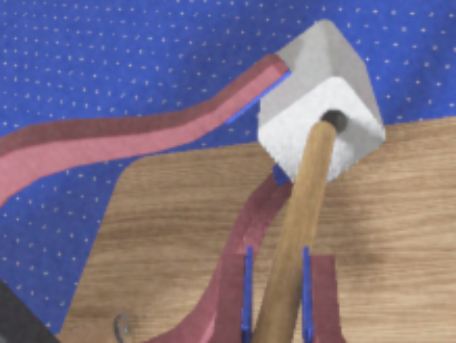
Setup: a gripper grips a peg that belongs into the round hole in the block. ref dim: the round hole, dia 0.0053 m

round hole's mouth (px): [334, 122]
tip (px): [322, 133]
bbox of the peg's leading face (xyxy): [308, 121, 336, 145]
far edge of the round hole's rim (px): [335, 135]
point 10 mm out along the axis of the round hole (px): [337, 142]
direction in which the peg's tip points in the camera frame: [0.16, -0.36, 0.92]
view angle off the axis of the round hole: 20.9°
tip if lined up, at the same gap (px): [335, 134]
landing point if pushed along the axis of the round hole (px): [321, 122]
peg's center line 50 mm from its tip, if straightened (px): [338, 271]
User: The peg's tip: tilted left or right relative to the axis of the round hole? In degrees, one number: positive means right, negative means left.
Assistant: +9.5
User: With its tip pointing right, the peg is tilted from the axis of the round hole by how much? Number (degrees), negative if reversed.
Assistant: +9.5
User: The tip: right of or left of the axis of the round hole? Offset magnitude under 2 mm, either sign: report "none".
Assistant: left
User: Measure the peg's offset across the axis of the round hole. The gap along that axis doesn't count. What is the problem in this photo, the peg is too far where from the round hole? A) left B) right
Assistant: A
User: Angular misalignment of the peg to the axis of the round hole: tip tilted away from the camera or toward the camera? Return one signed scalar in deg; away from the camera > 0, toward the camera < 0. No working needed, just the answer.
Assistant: -4.7
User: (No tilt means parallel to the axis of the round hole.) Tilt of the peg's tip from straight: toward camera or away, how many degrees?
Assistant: Toward, 4.7°
